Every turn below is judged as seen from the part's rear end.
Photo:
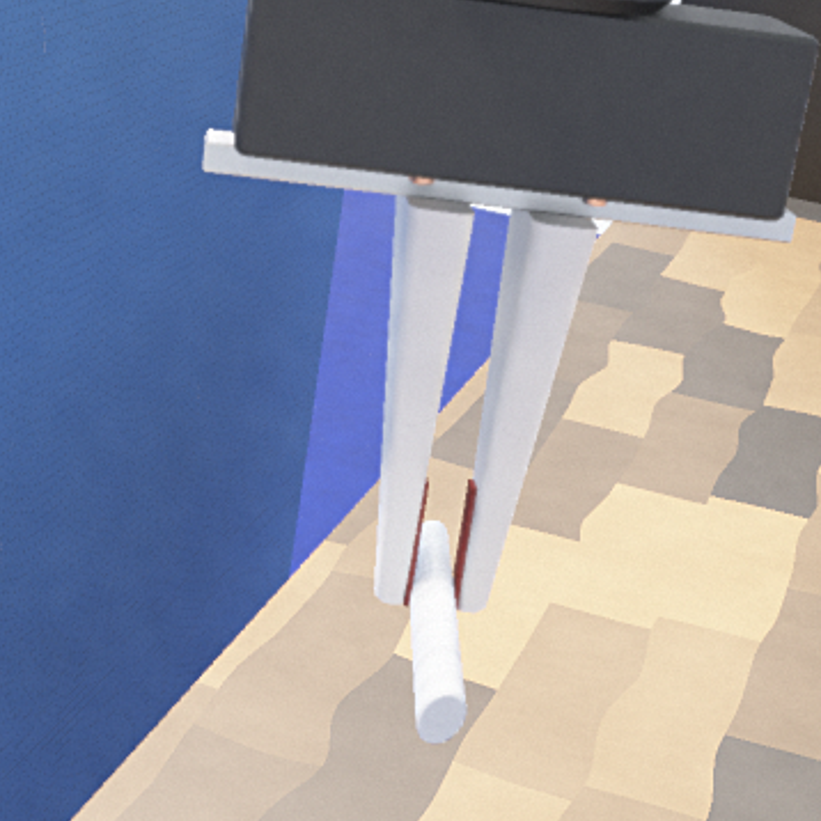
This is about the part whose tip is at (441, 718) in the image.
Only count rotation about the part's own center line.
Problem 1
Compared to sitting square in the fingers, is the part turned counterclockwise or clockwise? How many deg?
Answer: 21.4° counterclockwise

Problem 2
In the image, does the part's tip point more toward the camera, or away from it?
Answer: Toward
